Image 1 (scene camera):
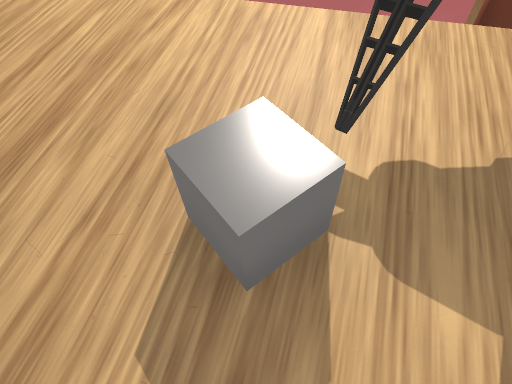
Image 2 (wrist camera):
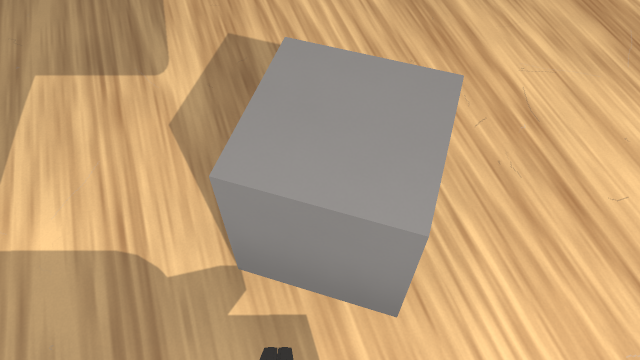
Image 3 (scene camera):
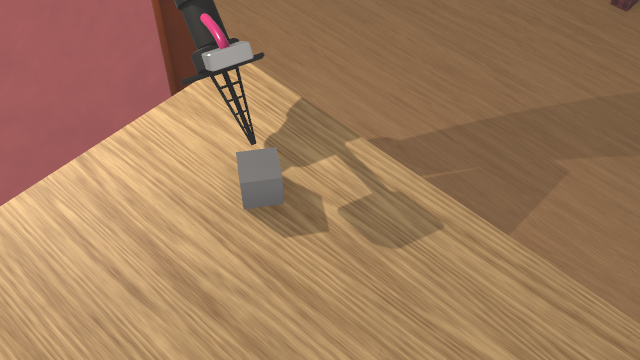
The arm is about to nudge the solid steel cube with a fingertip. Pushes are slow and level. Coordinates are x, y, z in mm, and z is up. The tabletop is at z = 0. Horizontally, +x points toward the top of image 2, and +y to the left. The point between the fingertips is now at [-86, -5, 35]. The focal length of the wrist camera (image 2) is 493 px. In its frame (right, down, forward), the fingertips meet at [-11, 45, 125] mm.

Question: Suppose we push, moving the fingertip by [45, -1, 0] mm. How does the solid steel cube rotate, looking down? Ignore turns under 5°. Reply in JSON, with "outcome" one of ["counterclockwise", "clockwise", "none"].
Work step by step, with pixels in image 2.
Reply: The push goes from [278, 357] to [288, 205].
In image 2, it goes mostly up.
The center of mass is at [342, 180]. Projected to the push's height, it's at [342, 169].
The push's line passes left of the center of mass.
Pushing up, left of the center of mass, turns it clockwise.
Answer: {"outcome": "clockwise"}

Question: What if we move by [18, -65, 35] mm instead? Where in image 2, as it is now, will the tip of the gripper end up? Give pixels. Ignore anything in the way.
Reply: [572, 228]

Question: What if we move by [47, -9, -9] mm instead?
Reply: [315, 216]

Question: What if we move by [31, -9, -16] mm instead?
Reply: [313, 270]
